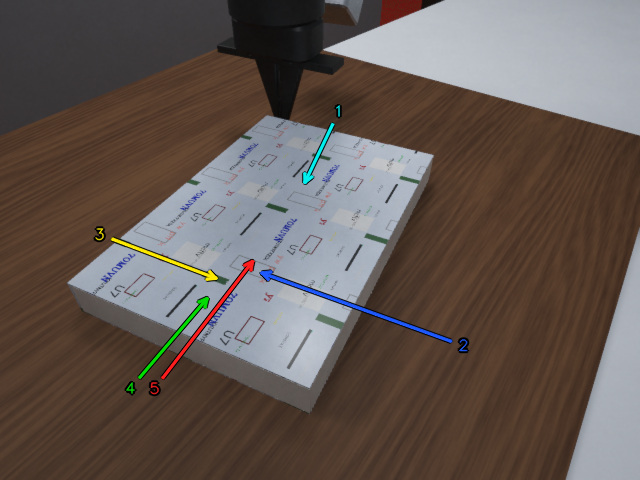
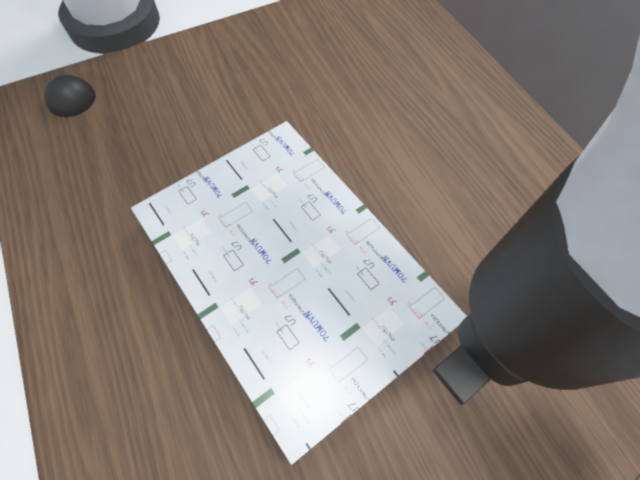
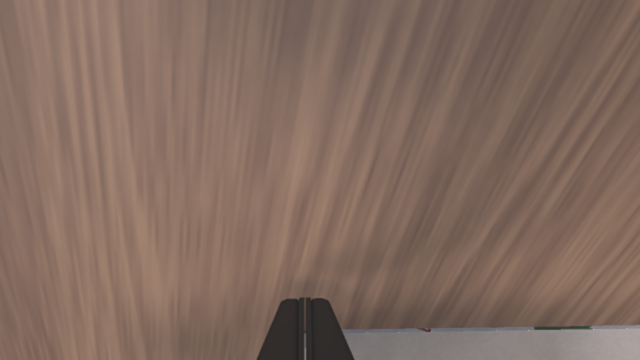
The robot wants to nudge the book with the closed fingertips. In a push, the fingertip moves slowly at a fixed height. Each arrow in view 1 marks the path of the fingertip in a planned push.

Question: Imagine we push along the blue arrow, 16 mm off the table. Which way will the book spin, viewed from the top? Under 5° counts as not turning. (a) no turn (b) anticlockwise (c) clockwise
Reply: c
